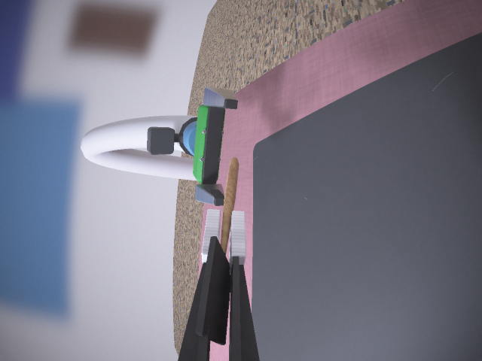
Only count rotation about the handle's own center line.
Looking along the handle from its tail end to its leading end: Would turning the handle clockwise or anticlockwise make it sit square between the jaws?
Clockwise
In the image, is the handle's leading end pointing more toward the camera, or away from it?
Away
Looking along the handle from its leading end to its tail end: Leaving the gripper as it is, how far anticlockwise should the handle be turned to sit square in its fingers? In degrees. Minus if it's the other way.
16
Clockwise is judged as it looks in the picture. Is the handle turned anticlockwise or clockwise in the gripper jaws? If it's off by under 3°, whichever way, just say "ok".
Anticlockwise
